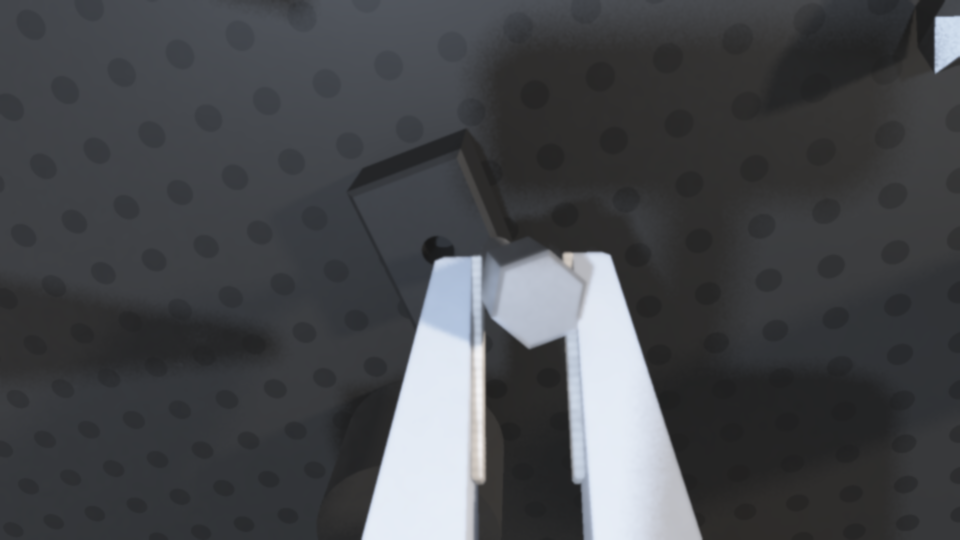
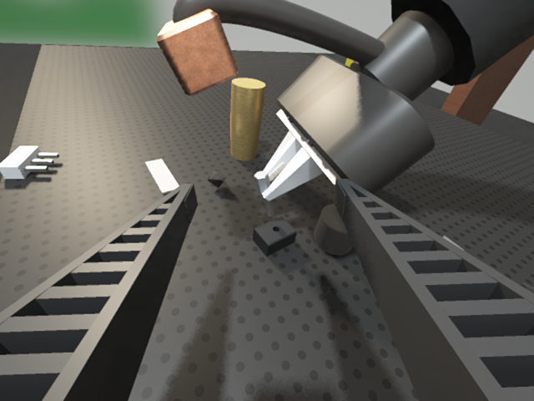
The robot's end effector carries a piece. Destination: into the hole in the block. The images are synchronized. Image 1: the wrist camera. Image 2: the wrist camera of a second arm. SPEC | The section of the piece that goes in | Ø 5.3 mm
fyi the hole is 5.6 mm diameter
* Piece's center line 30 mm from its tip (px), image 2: (263, 183)
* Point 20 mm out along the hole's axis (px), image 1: (423, 307)
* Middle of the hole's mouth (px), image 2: (276, 229)
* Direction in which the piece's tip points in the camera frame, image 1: [-0.10, -0.14, 0.98]
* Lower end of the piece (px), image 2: (270, 214)
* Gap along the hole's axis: 7.3 mm
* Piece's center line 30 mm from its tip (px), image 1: (527, 287)
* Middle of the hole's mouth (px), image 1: (438, 251)
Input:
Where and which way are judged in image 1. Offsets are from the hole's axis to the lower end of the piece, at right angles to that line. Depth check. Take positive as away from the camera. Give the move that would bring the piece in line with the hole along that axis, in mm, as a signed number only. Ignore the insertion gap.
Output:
+4.6
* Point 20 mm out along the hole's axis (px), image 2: (279, 210)
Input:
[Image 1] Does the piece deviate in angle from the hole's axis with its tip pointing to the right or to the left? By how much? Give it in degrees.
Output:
Left, 5°
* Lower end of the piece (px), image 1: (496, 253)
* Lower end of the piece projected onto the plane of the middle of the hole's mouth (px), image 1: (498, 236)
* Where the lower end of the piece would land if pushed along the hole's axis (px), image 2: (269, 220)
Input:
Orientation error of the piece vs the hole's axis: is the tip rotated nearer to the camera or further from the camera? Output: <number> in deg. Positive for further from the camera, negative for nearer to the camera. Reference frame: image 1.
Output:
18
